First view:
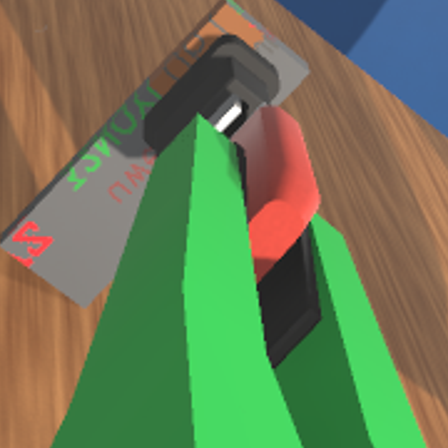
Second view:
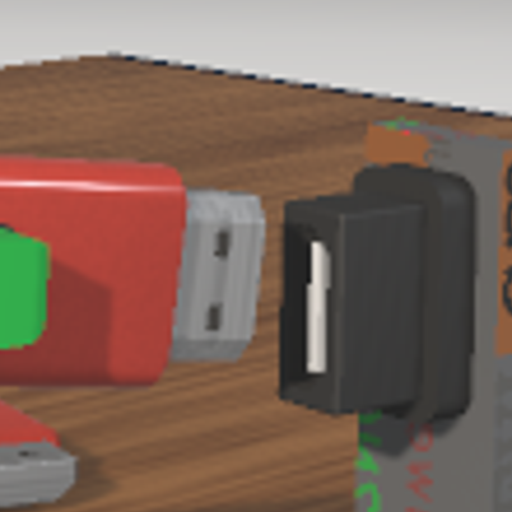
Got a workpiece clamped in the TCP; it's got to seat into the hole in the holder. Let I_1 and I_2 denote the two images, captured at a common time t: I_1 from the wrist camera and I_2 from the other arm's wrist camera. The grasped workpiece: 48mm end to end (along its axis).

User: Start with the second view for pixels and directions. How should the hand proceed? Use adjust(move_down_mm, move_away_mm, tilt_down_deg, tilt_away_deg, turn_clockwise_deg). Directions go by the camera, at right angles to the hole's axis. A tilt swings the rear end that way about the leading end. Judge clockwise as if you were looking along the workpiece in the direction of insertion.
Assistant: adjust(3.4, 2.6, 8, -6, 0)

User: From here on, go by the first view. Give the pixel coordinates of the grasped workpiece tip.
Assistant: [242, 146]

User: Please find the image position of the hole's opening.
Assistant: [213, 136]

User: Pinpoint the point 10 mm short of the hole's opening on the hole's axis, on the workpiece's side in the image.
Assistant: [216, 164]

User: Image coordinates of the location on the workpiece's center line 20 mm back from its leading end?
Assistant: [247, 184]

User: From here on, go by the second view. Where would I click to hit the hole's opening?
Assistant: [308, 308]

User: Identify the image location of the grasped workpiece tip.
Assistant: [247, 276]

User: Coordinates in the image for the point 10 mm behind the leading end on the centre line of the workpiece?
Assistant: [146, 274]

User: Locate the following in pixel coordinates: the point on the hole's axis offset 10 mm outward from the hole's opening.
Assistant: [218, 322]

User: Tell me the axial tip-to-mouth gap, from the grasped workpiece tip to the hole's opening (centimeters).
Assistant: 0.8 cm

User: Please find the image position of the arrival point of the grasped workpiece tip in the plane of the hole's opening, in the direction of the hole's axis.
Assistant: [321, 265]

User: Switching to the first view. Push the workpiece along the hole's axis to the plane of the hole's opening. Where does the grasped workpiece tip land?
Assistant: [239, 123]
